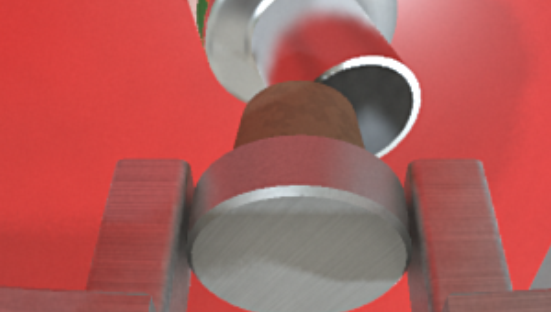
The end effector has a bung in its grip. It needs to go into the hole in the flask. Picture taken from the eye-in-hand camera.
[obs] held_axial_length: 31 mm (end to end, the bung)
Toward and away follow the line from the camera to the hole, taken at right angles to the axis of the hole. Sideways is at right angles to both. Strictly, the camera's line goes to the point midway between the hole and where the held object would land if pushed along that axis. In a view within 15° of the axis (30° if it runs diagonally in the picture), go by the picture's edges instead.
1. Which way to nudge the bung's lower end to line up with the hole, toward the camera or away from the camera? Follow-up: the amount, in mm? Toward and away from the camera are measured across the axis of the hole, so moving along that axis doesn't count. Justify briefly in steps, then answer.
Leading end at (299, 125), hole at (356, 116)
Gap along the axis ≈ 5.1 mm
Pushed straight in, it lands at (291, 109)
Its miss has a component of 37.3 px toward the camera
Scale that way ≈ 3.72 px/mm
Offset = 37.3 / 3.72 = 10.0 mm
So: Away, 10.0 mm
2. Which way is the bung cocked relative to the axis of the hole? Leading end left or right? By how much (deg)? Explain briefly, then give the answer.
Leading end at (299, 125)
30 mm back along its center line: (299, 257)
If it were straight, that would be at (354, 243)
The difference has a component of 55.8 px left
At about 6.41 px/mm, that's 55.8 / 6.41 = 8.7 mm
Its back end leans asin(8.7 / 30) = 17° that way, so its leading end points right
So: Right, 17°
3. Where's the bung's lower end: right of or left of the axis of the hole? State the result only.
Left
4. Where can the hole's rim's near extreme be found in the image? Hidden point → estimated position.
(334, 73)
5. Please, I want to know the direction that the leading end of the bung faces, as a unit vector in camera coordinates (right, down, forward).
[0.00, -0.72, 0.69]
